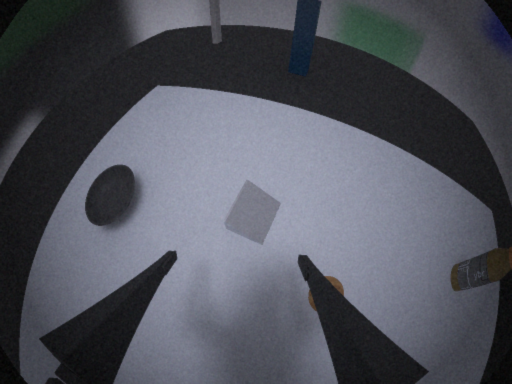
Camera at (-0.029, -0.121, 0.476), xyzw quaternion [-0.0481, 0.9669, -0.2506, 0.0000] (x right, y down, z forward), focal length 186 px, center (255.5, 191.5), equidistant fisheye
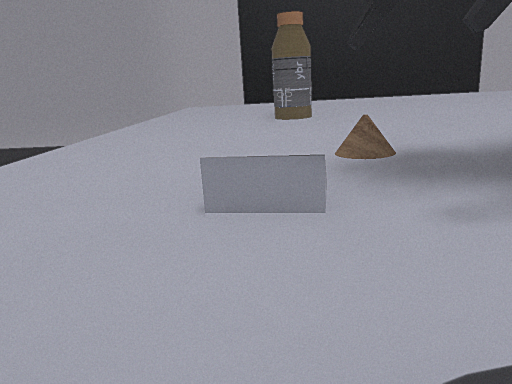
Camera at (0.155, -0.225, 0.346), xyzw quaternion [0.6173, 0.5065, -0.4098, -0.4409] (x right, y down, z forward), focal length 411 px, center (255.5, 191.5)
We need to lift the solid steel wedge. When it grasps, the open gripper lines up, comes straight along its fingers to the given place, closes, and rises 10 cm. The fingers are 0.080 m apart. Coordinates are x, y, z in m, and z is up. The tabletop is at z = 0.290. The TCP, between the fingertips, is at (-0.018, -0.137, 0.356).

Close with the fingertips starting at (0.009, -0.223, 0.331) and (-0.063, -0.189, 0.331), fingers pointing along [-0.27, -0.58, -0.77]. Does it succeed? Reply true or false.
false

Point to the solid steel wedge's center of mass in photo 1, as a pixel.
(249, 211)
